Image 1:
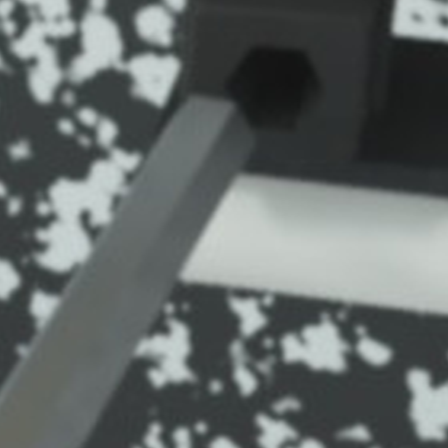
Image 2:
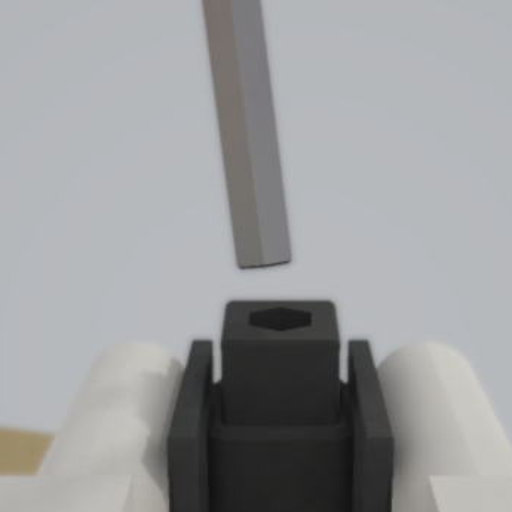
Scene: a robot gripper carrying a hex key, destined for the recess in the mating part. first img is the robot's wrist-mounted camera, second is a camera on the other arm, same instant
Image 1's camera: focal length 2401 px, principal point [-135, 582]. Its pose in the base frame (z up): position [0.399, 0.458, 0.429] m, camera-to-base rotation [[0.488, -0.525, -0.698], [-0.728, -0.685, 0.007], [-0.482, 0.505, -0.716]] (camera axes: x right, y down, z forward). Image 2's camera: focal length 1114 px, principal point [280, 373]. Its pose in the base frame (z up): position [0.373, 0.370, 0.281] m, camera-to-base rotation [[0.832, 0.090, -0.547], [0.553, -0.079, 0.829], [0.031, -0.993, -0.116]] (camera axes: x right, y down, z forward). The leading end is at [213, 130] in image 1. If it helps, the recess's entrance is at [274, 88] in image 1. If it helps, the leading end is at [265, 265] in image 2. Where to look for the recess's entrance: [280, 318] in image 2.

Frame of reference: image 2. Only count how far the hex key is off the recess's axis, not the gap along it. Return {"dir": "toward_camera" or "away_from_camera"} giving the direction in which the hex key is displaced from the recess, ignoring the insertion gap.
{"dir": "away_from_camera"}
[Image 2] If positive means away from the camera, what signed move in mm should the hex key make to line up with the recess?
-3.8 mm
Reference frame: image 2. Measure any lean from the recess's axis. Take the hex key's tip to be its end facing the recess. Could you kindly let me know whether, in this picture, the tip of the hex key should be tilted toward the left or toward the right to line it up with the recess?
The tip should be tilted toward the left.
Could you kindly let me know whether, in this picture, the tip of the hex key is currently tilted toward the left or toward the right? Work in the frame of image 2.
The tip is tilted toward the right.
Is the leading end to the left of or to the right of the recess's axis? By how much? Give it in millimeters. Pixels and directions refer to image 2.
Left, 1.5 mm
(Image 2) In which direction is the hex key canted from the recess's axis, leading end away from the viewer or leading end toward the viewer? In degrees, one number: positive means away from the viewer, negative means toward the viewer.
-11.7
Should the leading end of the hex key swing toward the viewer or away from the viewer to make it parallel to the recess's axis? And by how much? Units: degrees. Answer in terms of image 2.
Away, 11.7°
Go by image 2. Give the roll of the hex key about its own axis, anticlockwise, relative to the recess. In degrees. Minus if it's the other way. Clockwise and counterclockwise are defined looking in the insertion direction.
0.0
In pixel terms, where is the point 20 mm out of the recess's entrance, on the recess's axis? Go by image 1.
[247, 220]
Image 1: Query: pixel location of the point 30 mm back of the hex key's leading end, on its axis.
[63, 381]
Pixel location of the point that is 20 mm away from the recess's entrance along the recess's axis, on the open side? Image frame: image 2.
[280, 116]
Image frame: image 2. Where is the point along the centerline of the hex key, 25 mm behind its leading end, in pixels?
[233, 10]
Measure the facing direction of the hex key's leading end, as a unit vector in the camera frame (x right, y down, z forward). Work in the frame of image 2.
[0.12, 0.97, 0.19]
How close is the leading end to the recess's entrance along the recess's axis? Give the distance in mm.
4.4 mm
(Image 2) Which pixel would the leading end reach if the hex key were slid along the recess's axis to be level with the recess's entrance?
[265, 306]
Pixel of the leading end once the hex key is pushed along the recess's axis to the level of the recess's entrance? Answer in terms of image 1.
[220, 103]
